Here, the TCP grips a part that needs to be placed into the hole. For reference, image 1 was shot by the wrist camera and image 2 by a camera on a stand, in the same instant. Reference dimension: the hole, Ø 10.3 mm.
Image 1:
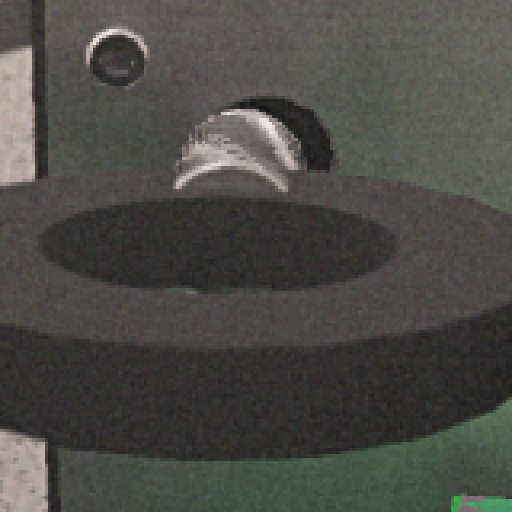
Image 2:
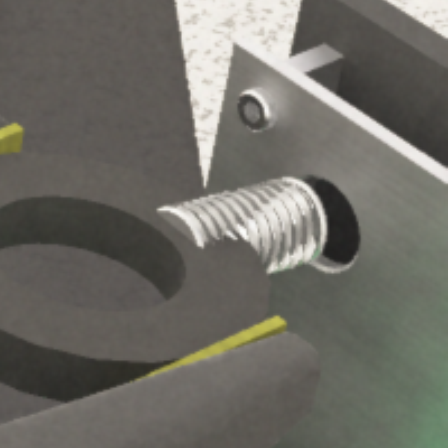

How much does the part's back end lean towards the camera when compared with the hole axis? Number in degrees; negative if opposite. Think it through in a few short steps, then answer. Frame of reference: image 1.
Tip at (242, 171)
30 mm back along its center line: (218, 287)
If it were straight, that would be at (248, 344)
The difference has a component of 56.6 px nearer to the camera
At about 15.29 px/mm, that's 56.6 / 15.29 = 3.7 mm
Its back end leans asin(3.7 / 30) = 7° that way, so its tip points further from the camera
So: +7
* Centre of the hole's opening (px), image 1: (266, 163)
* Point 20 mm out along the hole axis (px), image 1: (273, 266)
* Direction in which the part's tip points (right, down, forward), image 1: [0.05, -0.12, 0.99]
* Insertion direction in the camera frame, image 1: [-0.01, -0.24, 0.97]
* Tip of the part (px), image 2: (296, 220)
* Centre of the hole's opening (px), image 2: (321, 224)
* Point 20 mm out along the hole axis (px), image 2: (184, 284)
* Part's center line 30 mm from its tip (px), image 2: (81, 275)
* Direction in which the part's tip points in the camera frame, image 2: [0.86, -0.21, 0.47]
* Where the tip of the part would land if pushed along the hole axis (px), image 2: (309, 215)
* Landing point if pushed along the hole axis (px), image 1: (242, 162)
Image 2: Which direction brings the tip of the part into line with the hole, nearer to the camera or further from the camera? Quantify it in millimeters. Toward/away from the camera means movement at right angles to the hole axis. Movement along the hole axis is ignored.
Nearer, 1.1 mm
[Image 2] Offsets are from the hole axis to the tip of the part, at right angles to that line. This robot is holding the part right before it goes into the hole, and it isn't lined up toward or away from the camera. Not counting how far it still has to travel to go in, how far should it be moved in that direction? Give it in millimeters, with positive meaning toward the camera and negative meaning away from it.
+1.1 mm
